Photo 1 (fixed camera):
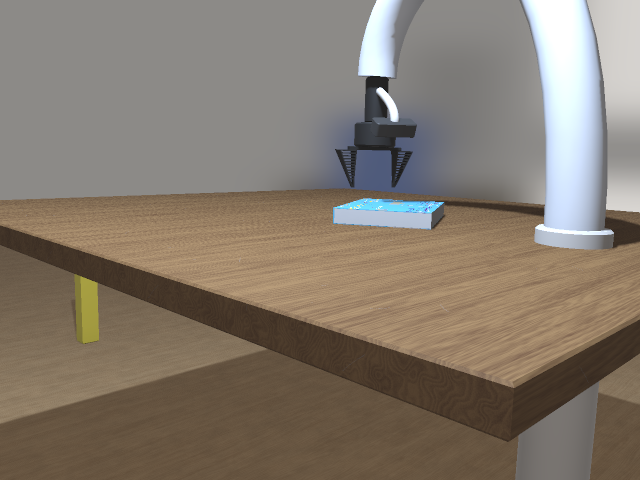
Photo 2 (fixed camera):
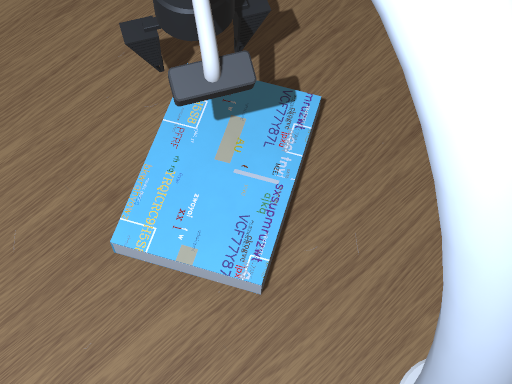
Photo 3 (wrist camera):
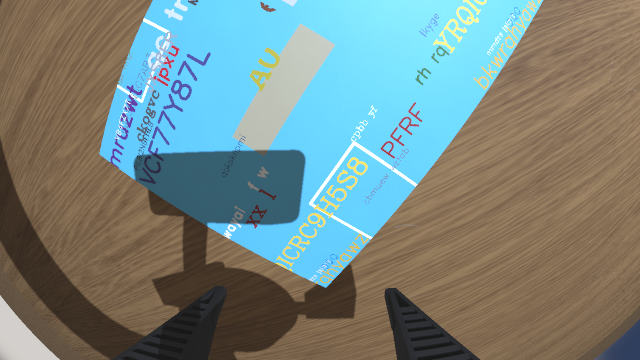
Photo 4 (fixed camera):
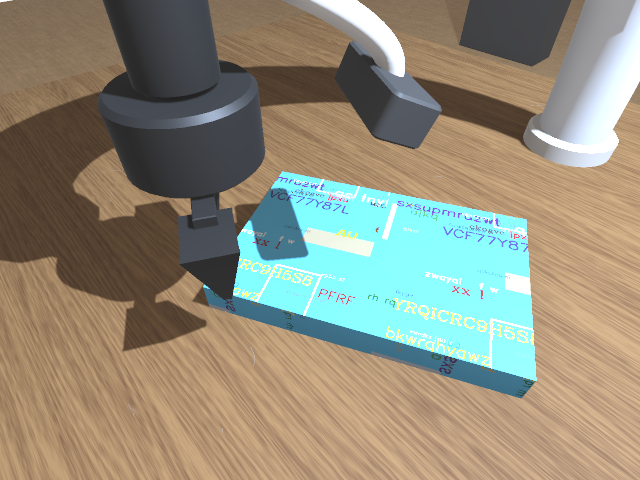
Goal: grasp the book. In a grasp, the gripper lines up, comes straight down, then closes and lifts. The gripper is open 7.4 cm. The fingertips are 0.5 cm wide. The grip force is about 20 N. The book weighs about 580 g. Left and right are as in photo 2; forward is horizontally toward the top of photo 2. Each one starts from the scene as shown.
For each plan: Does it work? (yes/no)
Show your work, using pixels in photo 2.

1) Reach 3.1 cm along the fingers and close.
Open fingertips: [167, 87] and [235, 71]
Their height above the table: 1.4 cm
Way in: clear.
The fingers overlap it by 1.0 cm from their tips.
They meet a corner or a slope.
That's too steep for friction to hold.
Answer: no

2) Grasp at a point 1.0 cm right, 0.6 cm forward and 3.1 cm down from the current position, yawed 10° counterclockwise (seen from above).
Open fingertips: [178, 87] and [242, 61]
Their height above the table: 1.4 cm
Way in: a finger hits the book at [178, 83].
Answer: no
